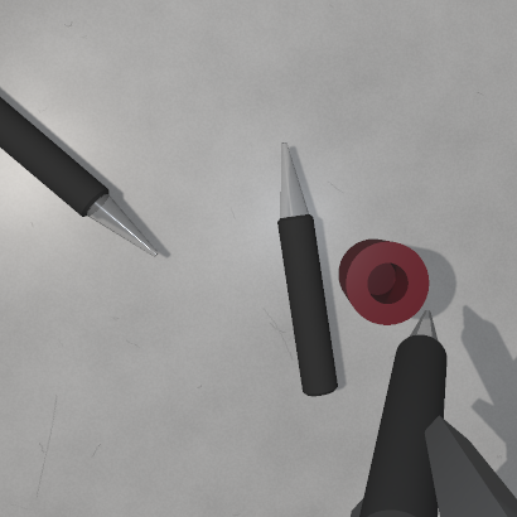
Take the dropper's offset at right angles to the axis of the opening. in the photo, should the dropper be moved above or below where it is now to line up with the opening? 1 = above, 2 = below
1
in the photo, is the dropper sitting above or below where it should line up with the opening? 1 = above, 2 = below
2
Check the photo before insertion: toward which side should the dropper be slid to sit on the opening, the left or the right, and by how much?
The left, 8.4 mm
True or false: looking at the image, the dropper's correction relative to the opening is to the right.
False
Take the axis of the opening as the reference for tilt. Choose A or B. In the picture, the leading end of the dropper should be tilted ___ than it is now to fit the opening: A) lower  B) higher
A
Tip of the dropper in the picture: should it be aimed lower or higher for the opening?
lower
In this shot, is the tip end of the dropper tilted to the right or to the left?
It's tilted to the right.
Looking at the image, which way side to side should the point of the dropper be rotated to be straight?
Left
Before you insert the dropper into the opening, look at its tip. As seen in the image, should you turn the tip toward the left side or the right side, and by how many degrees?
The left side, 14.4 degrees
